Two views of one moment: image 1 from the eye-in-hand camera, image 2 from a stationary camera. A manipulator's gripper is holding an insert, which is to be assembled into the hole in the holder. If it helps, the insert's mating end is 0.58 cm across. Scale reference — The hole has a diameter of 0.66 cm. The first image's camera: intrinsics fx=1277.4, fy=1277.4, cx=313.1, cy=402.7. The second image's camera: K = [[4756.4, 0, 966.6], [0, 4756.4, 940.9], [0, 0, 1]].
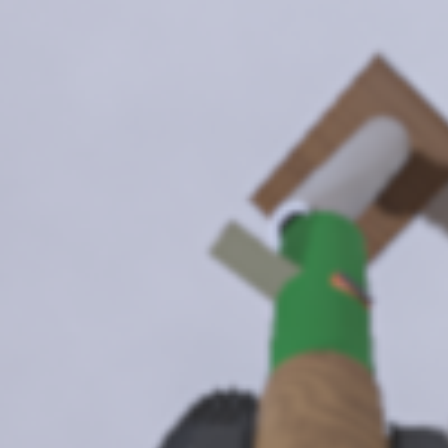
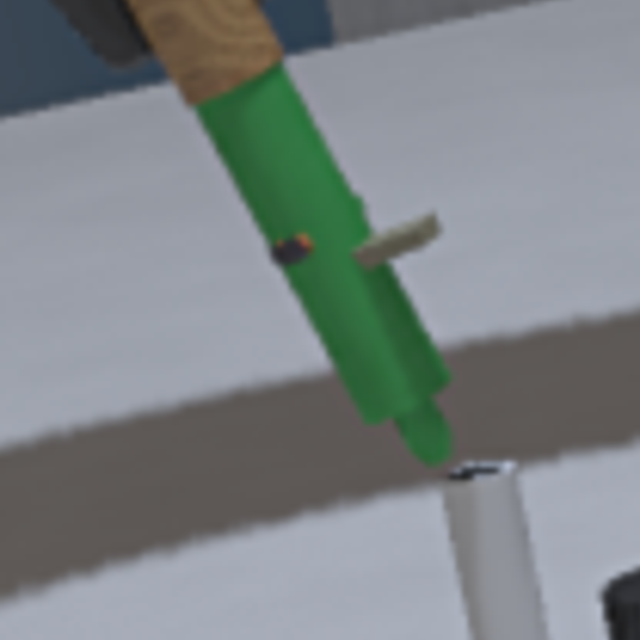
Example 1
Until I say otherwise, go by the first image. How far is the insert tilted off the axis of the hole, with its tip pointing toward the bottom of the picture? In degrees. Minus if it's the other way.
-1.3
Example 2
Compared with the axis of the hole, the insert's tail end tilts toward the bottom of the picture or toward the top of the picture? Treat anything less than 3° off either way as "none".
none
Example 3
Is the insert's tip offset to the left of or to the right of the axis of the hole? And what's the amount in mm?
right, 4 mm
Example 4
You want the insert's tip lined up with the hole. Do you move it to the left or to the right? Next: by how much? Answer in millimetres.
left, 4 mm
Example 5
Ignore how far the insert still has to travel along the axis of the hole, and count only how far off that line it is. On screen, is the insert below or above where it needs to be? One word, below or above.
above
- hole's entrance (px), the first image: (300,234)
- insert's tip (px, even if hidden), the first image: (322,229)
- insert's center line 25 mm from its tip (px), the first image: (321,302)
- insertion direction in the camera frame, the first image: [0.30, -0.44, 0.85]
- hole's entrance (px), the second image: (476,471)
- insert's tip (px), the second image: (441,460)
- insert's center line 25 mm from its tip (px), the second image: (343,280)
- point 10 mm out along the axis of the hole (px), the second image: (461,393)
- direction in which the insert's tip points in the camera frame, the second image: [0.44, 0.84, 0.32]
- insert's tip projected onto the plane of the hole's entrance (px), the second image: (445,481)
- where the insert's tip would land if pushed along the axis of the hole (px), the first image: (327,223)
